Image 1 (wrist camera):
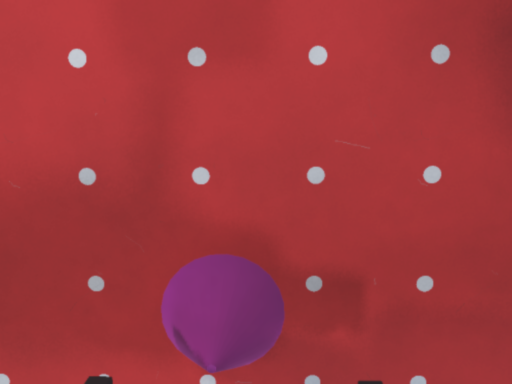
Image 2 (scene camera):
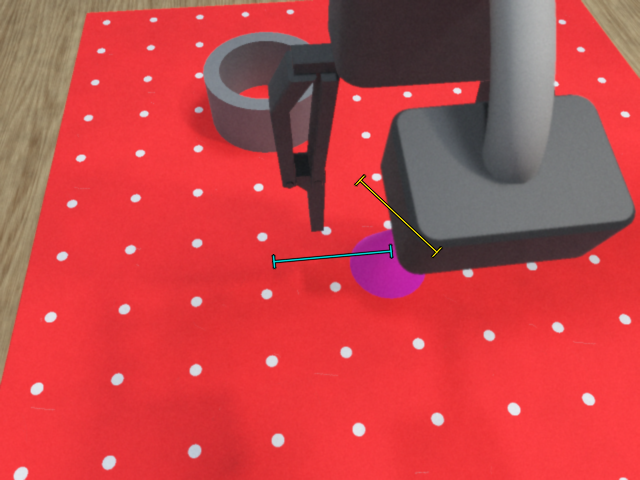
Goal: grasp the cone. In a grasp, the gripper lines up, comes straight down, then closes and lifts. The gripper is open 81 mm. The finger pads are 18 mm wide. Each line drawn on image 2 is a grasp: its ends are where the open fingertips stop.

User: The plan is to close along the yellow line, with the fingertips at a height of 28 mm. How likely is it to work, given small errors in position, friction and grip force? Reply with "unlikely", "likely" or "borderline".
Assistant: unlikely
